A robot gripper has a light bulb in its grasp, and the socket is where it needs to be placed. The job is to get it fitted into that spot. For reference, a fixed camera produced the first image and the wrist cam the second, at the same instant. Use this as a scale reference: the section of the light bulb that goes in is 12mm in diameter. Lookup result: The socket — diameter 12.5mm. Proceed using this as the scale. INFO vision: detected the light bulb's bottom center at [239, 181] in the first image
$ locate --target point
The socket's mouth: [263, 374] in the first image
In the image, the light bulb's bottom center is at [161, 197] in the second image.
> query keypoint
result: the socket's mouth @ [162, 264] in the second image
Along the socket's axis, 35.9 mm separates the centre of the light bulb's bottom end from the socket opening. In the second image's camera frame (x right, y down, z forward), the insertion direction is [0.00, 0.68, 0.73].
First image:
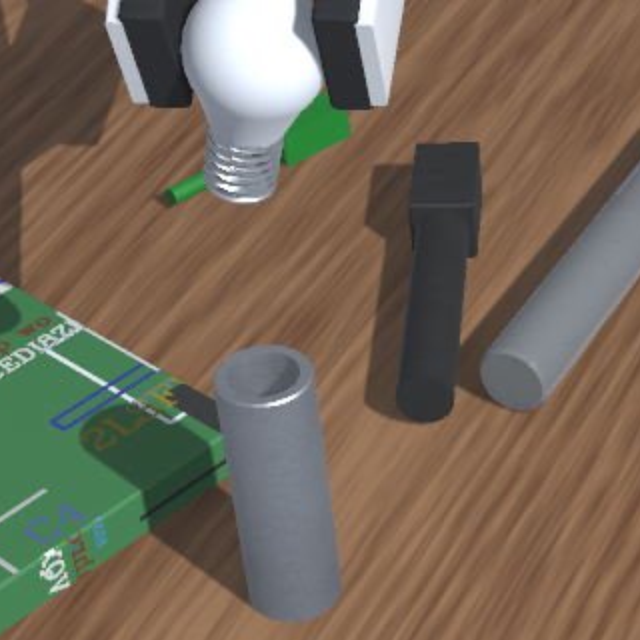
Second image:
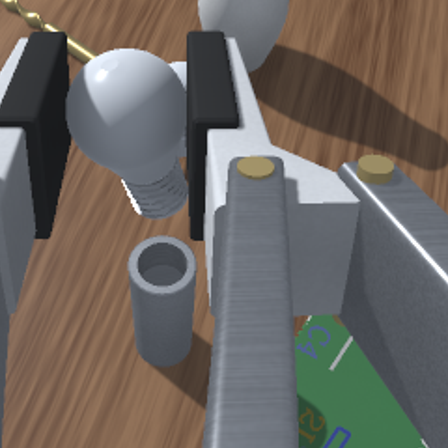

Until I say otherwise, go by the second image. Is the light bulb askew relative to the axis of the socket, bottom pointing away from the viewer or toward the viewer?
Toward
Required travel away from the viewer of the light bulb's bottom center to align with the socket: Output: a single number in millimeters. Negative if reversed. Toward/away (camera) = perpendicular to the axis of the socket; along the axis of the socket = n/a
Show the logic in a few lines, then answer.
The second image: bottom at [161, 197], socket at [162, 264]
The first image: bottom at [239, 181], socket at [263, 374]
Let g be the gap along the axis, d the offset away from the second image's camera, and s the offset to the right in the second image
s ≈ 0.0 mm
In the second image it looks 13.6 mm out along the axis: 0.47 g + 0.88 d = 13.6
In the first image it looks 30.8 mm out along the axis: 0.8 g - 0.59 d + 0.14 s = 30.8
Solving: g = 35.8 mm, d = -3.7 mm
Answer: 3.7
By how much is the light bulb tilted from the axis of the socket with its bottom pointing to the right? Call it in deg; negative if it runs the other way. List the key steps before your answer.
Bottom at [161, 197]
30 mm back along its center line: [120, 92]
If it were straight, that would be at [160, 101]
The difference has a component of 40.2 px to the left
At about 5.72 px/mm, that's 40.2 / 5.72 = 7.0 mm
Its top leans asin(7.0 / 30) = 13° that way, so its bottom points to the right
Answer: 13
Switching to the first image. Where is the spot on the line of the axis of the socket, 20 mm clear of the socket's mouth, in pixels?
[248, 277]
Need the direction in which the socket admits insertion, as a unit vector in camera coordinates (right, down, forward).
[0.01, 0.74, 0.67]
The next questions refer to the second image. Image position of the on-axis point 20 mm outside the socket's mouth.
[161, 222]
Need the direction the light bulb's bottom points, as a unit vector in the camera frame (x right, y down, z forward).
[0.24, 0.73, 0.64]
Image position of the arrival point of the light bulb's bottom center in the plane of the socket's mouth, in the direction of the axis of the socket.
[162, 278]
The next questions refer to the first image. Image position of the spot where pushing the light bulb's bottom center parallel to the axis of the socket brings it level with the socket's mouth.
[266, 360]
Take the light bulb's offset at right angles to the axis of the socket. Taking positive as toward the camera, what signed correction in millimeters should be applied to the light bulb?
+3.8 mm
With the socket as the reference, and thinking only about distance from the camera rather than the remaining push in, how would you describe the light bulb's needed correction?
Closer to the camera
